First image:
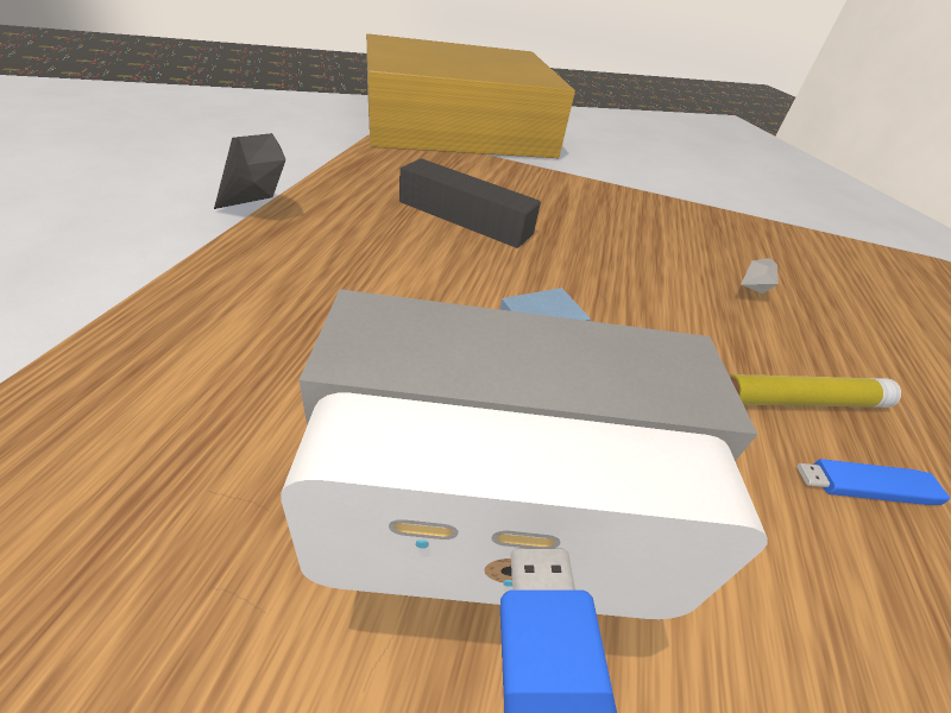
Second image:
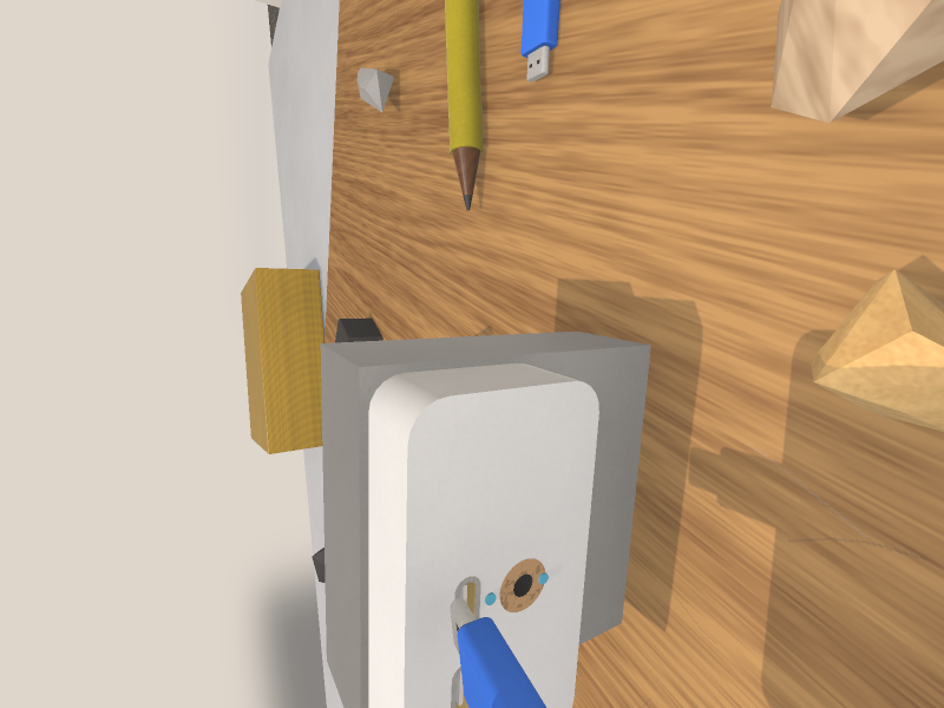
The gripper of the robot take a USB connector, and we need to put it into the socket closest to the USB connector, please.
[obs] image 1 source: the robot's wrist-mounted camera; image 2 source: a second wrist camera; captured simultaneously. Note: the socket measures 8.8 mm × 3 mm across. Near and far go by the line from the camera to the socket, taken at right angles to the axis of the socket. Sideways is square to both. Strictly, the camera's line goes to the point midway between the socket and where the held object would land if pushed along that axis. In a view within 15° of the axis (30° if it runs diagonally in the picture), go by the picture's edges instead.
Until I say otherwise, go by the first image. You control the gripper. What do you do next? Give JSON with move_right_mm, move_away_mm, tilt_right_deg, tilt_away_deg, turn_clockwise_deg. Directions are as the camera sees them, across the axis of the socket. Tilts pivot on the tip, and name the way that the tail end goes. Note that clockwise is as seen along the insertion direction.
{"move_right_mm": -1.9, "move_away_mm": 3.1, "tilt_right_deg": -4, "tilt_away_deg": 9, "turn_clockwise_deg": 7}
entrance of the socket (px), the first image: (525, 540)
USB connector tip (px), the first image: (539, 552)
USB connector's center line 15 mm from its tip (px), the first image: (553, 667)
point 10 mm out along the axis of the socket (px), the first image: (528, 609)
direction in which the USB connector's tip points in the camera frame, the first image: [0.00, -0.55, 0.83]
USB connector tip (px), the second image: (459, 621)
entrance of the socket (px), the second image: (467, 606)
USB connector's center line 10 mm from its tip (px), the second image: (485, 673)
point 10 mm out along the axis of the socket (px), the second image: (503, 650)
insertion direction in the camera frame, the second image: [-0.51, -0.17, 0.84]
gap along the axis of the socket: 3.4 mm
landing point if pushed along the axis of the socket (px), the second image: (448, 607)
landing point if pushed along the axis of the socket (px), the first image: (538, 530)
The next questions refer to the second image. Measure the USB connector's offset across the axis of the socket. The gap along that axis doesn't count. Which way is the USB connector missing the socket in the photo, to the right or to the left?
It's missing it to the left.
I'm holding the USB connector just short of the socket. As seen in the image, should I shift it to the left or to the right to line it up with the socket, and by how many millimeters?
To the right, 2.2 mm
